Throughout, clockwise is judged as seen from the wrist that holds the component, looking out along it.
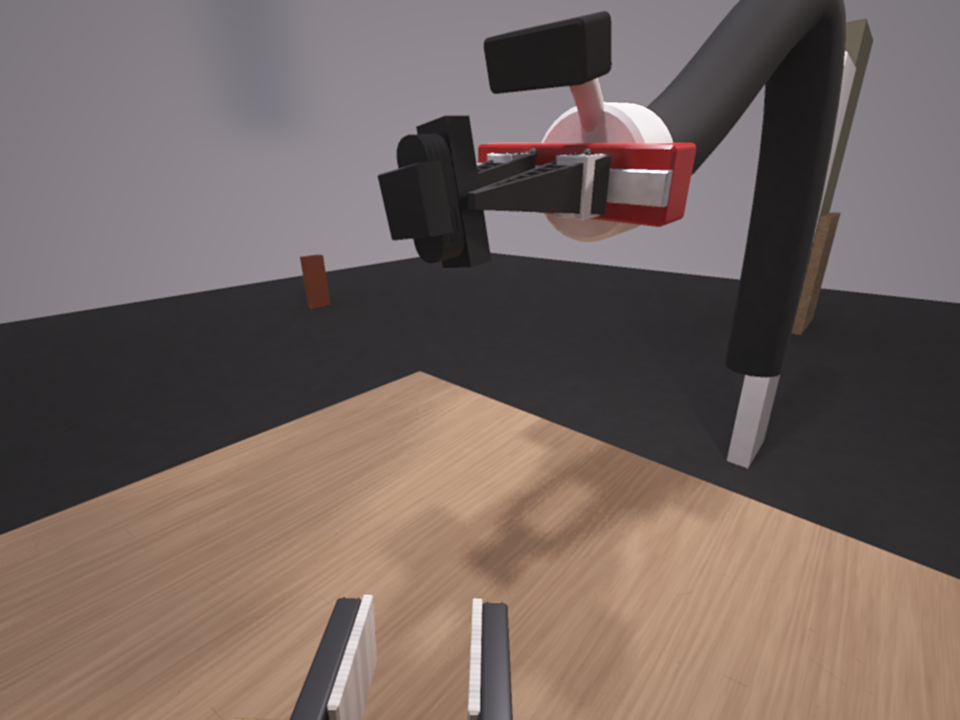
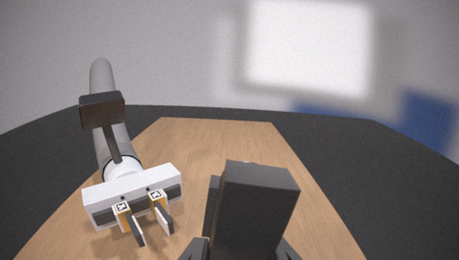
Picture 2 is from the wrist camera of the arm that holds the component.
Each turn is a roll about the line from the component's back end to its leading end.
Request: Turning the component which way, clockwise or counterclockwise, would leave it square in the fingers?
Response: counterclockwise
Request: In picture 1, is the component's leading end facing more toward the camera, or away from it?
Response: toward
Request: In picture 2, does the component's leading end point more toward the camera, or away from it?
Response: away
